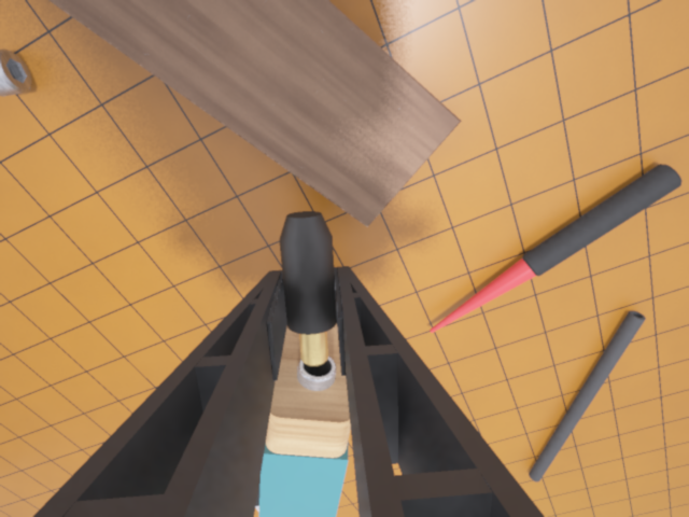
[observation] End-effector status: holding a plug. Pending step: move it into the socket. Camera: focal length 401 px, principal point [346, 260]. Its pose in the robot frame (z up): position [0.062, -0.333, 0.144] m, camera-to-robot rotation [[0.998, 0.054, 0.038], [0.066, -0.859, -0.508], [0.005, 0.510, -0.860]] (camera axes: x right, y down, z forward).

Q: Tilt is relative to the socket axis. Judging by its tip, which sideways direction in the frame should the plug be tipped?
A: Left
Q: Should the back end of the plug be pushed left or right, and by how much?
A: Right, 10°
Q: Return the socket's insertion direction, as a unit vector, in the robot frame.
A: [-0.06, -1.00, 0.00]
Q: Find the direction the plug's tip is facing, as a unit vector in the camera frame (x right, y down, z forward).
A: [0.04, 0.95, 0.31]
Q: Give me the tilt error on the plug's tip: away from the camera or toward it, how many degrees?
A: Toward the camera, 13°
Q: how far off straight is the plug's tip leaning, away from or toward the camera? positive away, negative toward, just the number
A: -13°
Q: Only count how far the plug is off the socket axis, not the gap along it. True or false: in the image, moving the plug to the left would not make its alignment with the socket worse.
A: False
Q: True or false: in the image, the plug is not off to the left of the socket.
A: False
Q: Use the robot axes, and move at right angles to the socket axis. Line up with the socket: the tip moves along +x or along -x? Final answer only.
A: +x
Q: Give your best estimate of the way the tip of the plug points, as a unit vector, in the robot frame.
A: [0.10, -0.97, 0.22]
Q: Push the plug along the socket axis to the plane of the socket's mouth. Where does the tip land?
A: [314, 365]
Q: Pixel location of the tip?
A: [315, 361]
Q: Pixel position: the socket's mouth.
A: [317, 365]
